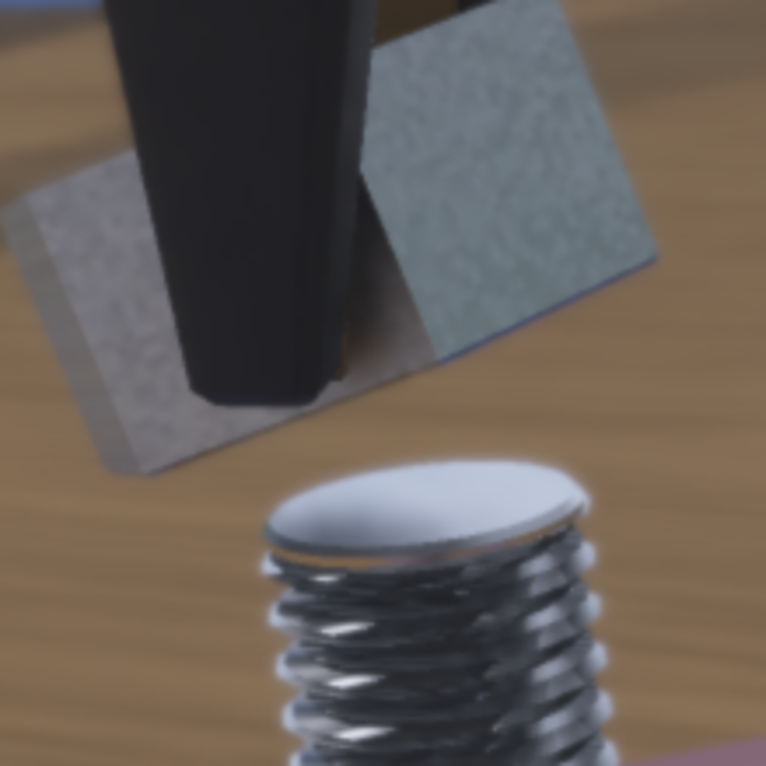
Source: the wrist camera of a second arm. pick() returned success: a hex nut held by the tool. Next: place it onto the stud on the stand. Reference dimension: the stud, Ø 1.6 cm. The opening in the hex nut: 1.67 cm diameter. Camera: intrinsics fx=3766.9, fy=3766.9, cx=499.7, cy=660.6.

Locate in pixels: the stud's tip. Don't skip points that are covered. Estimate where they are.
(421, 502)
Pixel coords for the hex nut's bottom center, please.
(376, 371)
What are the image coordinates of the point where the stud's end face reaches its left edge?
(269, 521)
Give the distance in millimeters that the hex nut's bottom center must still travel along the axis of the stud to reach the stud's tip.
6.5 mm
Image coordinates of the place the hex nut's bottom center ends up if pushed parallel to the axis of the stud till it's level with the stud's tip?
(393, 504)
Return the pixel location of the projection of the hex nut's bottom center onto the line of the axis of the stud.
(405, 369)
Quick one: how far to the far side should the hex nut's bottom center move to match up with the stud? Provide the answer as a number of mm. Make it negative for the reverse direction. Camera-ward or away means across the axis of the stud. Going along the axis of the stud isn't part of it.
-0.3
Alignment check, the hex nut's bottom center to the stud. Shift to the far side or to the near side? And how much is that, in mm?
0.3 mm to the near side
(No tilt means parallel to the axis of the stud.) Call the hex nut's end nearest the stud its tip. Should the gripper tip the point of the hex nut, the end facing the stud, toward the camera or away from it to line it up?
Away from it
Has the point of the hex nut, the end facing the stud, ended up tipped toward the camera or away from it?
Toward the camera
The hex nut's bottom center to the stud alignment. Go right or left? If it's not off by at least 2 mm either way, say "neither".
neither
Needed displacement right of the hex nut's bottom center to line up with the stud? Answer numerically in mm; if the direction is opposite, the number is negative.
1.3
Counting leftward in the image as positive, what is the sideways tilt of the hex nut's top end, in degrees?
15°
